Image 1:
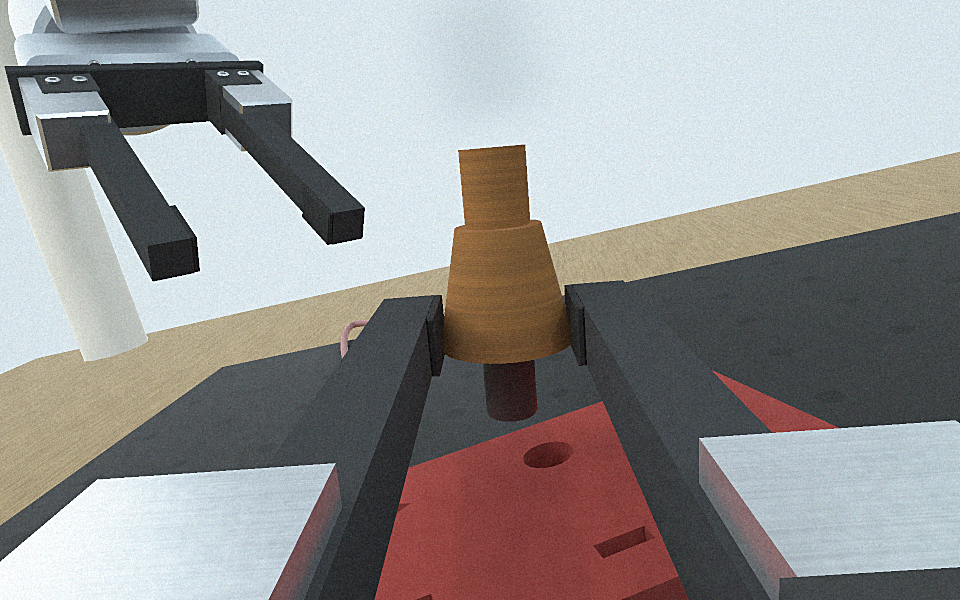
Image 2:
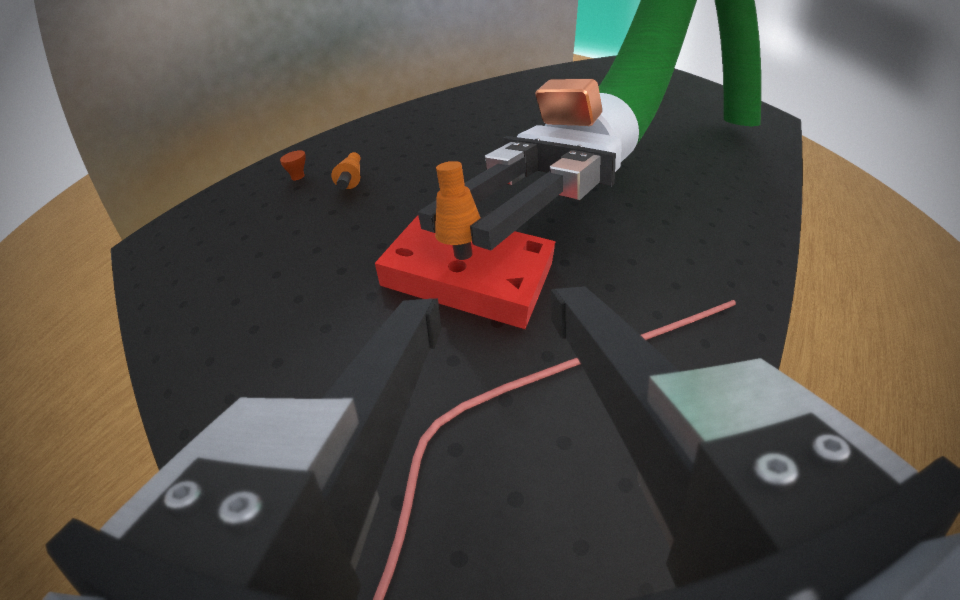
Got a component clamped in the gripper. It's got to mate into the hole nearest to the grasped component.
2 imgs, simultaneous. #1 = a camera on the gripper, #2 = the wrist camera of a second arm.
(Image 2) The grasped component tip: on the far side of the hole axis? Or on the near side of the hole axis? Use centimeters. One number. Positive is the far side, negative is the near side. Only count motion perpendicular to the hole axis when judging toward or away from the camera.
-0.34

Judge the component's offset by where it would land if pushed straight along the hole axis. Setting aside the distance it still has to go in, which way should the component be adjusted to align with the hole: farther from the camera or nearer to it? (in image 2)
Farther

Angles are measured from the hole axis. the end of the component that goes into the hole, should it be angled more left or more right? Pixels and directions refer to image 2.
left

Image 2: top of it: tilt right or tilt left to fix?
right

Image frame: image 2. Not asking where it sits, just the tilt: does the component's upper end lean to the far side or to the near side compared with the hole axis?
Far side

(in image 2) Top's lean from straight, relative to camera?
6.1° away from the camera.
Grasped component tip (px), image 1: [512, 411]
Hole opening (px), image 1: [548, 454]
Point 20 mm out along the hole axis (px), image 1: [527, 365]
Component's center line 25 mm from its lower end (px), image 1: [503, 293]
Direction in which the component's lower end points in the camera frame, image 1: [0.08, 0.97, 0.24]
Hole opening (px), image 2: [457, 266]
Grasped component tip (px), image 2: [463, 254]
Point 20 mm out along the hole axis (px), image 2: [456, 238]
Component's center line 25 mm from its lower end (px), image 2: [456, 215]
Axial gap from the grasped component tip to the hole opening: 1.10 cm
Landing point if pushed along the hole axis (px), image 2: [464, 269]
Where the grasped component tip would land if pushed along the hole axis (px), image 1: [524, 459]
